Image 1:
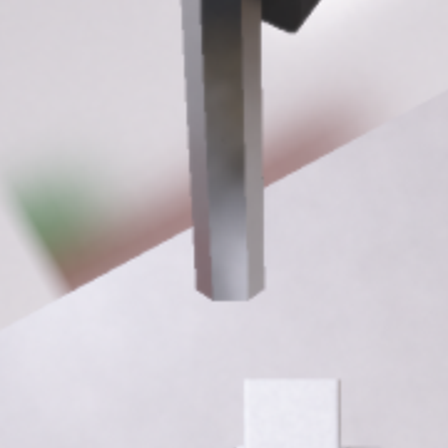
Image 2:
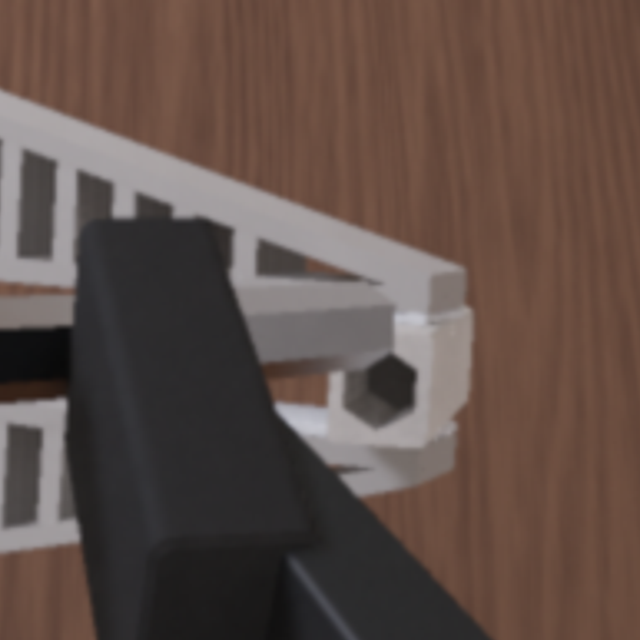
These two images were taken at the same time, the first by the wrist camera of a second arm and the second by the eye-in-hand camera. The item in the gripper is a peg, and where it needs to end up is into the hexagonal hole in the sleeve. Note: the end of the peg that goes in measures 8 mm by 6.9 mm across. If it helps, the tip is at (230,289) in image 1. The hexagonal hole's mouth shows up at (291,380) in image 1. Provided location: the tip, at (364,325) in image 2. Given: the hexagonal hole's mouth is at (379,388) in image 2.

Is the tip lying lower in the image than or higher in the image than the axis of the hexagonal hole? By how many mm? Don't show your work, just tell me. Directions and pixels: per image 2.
higher, 7.1 mm
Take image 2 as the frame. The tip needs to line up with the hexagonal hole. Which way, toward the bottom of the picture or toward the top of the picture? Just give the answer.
down
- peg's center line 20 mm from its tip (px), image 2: (213,337)
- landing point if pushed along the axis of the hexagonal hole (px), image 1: (231,380)
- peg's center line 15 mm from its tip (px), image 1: (226,160)
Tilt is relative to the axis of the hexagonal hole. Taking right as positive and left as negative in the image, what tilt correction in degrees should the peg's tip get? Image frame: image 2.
-28°
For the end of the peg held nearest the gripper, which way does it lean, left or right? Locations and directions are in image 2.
left
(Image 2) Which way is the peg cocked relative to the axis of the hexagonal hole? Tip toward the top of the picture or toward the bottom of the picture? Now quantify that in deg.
down, 1°
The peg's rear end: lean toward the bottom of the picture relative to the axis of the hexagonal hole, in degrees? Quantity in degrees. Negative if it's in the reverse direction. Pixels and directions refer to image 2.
-1
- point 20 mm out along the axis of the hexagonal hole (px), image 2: (338,417)
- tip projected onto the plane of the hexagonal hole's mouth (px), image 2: (384,315)
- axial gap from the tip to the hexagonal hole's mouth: 10.7 mm
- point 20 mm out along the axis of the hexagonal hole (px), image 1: (291,210)
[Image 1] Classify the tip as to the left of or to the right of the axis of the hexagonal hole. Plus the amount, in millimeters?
left, 7.1 mm
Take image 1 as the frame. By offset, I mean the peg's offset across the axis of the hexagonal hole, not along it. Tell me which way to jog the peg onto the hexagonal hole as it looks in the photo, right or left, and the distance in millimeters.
Right, 7.1 millimeters
